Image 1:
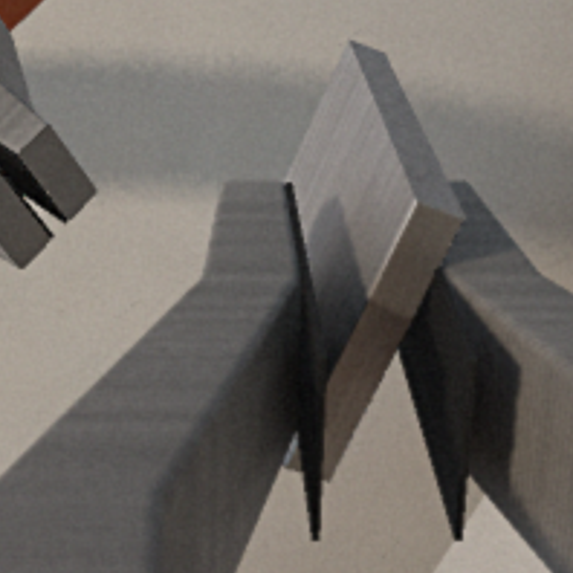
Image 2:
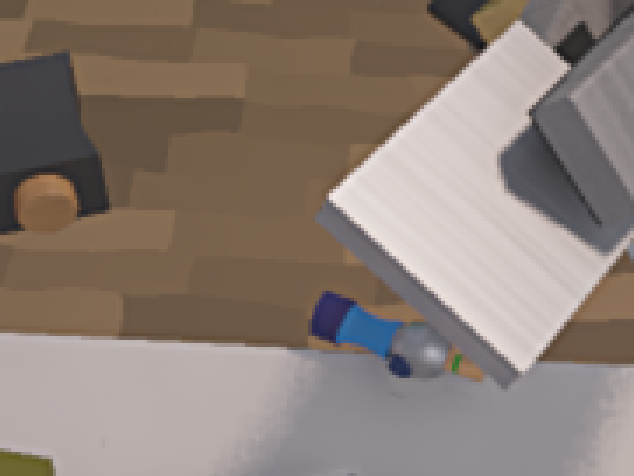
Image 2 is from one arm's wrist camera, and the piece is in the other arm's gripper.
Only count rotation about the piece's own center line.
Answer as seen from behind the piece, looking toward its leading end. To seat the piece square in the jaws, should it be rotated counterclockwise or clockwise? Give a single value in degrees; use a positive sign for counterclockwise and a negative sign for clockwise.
21.3
